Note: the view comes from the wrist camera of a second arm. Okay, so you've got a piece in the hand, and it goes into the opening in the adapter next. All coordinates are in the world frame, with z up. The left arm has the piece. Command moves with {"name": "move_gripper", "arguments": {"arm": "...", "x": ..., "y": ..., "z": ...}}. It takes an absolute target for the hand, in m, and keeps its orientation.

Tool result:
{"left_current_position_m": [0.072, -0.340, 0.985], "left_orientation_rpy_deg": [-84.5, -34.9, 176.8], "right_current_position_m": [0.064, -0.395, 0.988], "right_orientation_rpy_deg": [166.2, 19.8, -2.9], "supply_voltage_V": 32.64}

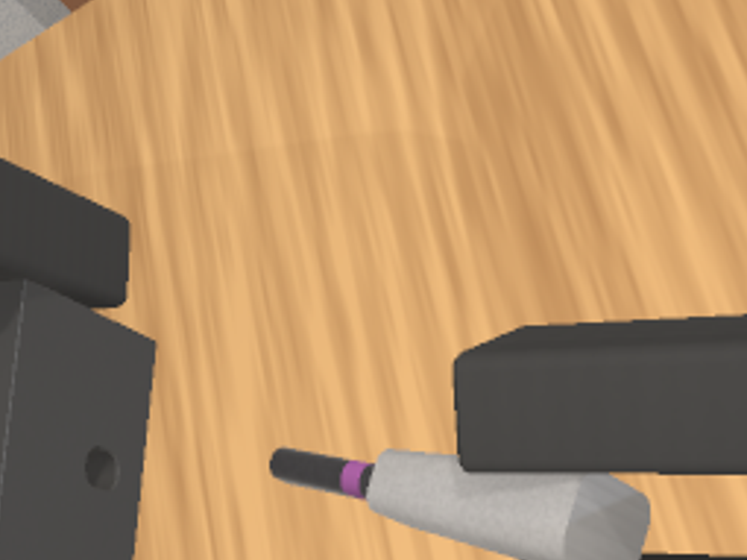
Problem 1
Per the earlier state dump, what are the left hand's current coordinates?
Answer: [0.072, -0.340, 0.985]
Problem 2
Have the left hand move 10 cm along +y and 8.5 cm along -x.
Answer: {"name": "move_gripper", "arguments": {"arm": "left", "x": -0.013, "y": -0.240, "z": 0.985}}
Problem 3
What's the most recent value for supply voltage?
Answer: 32.64 V
